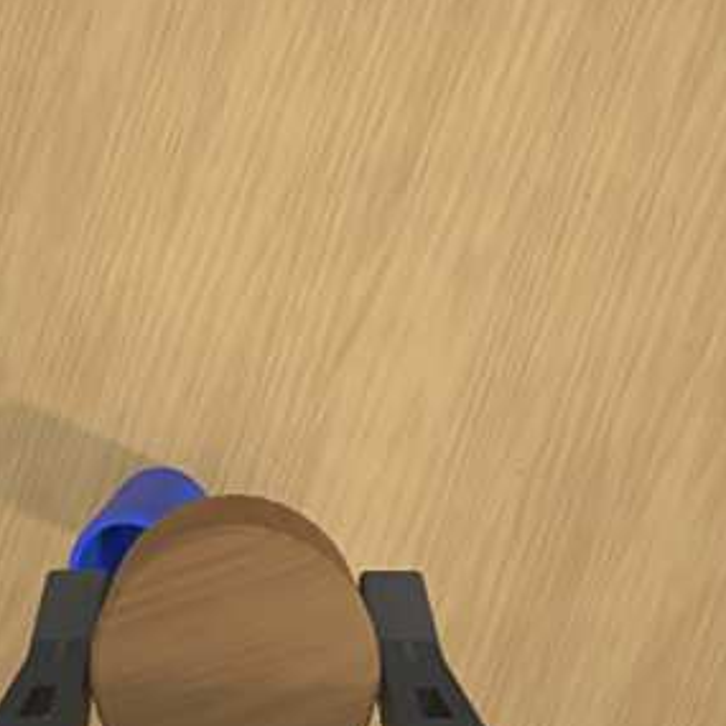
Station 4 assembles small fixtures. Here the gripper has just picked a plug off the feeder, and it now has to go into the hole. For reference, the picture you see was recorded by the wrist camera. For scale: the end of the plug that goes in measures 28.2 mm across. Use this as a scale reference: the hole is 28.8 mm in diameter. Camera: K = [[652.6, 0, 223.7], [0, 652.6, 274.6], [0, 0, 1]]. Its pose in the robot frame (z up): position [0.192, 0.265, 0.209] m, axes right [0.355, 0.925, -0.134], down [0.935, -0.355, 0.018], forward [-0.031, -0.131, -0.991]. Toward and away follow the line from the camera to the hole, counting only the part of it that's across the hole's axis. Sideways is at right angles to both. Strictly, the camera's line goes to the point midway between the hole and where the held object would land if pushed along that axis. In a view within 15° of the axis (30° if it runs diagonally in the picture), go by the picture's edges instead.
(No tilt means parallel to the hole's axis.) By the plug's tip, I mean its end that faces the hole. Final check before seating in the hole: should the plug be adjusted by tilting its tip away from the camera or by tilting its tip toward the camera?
It should be adjusted by tilting its tip 4° toward the camera.

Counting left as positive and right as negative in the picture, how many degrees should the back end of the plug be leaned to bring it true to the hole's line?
6°

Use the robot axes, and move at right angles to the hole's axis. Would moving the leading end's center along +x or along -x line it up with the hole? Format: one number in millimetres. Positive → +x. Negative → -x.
14.0

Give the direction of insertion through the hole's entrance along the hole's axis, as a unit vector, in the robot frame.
[0.00, 0.00, -1.00]

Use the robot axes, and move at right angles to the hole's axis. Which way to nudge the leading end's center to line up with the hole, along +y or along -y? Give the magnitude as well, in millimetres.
41.7 mm -y

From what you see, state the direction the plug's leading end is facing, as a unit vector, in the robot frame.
[-0.02, -0.12, -0.99]

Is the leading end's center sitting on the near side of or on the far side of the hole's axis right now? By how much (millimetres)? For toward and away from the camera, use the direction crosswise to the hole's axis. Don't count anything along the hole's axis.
39.5 mm to the near side

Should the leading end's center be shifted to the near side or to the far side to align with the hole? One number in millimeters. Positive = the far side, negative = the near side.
39.5

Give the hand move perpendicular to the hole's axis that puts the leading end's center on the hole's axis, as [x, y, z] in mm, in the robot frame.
[14.0, -41.7, 0.0]

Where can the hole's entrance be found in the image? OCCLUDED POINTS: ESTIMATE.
(127, 576)

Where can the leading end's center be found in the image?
(233, 551)

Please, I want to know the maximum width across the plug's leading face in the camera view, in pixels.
110

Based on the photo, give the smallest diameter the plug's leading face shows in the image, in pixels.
108

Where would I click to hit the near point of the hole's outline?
(149, 529)

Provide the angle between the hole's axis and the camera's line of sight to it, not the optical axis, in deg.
30

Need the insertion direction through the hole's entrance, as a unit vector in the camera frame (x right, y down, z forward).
[0.13, -0.02, 0.99]

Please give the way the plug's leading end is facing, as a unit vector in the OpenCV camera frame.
[0.01, 0.00, 1.00]

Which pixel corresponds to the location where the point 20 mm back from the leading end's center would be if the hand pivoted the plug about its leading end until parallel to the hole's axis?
(219, 605)

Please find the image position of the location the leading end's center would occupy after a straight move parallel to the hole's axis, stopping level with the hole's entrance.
(253, 478)

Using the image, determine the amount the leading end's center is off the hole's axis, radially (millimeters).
44.0
